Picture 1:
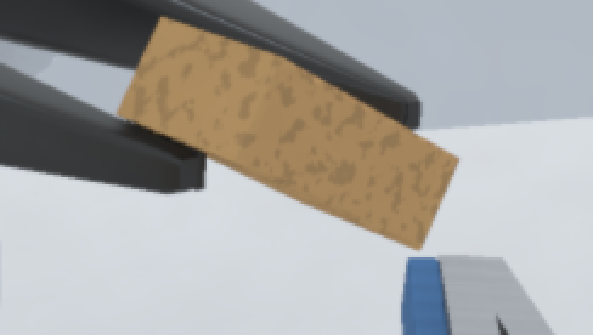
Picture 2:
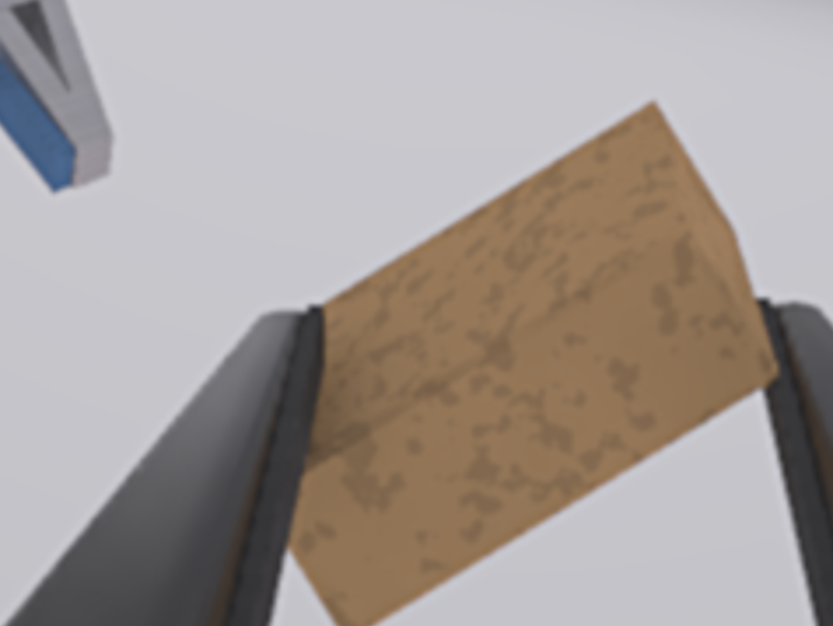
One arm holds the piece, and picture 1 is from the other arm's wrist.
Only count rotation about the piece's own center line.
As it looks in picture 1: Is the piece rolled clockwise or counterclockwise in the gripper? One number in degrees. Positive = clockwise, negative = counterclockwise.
29.7
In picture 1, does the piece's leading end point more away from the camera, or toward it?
Toward
